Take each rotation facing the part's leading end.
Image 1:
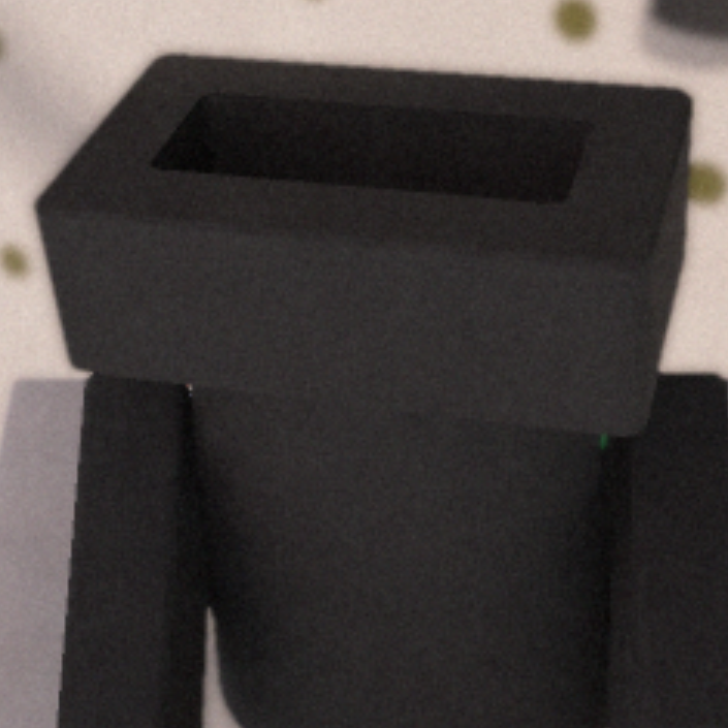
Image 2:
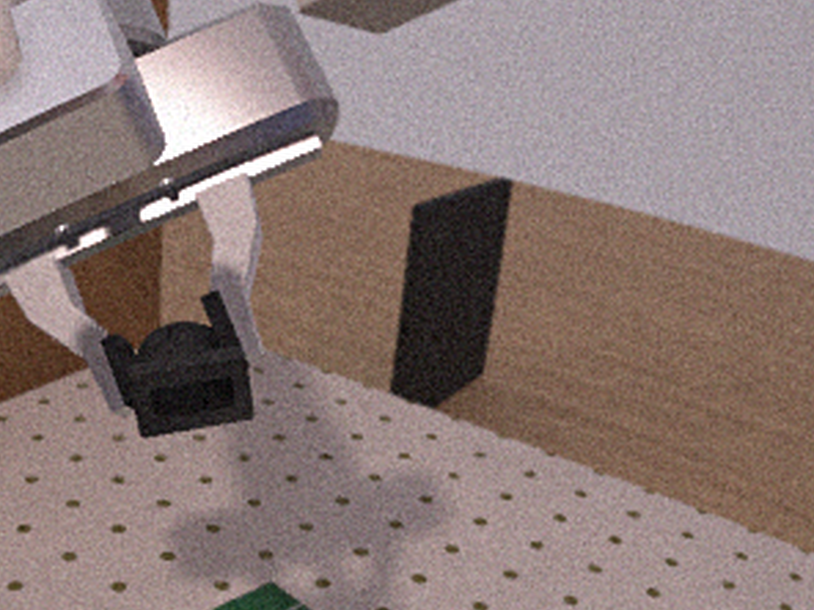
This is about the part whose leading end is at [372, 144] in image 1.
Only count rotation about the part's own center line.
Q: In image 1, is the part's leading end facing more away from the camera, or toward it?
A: toward
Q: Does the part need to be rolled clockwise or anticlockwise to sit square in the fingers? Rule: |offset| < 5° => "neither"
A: anticlockwise
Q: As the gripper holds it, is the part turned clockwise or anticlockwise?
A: clockwise
